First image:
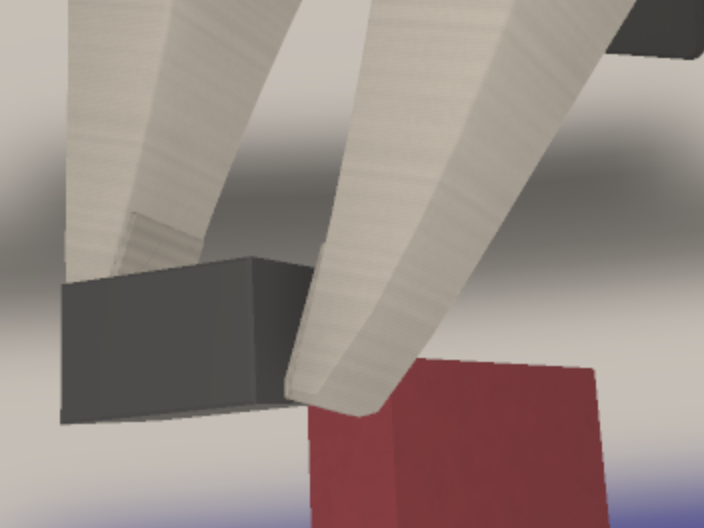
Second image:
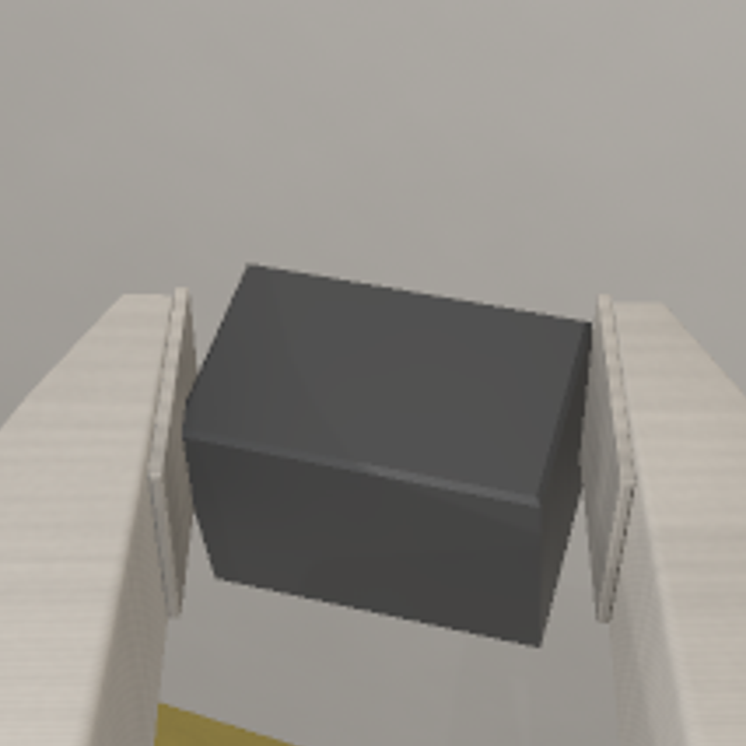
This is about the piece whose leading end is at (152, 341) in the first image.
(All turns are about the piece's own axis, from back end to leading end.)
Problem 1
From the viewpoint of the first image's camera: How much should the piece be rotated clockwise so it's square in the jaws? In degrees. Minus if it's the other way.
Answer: +16
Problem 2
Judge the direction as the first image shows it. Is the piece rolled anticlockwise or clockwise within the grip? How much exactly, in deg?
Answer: 16° anticlockwise
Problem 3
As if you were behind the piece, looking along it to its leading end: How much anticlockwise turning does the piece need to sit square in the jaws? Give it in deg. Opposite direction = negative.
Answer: +16
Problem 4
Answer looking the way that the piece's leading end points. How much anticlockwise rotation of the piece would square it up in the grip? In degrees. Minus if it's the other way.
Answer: +16
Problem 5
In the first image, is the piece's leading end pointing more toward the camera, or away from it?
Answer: Toward
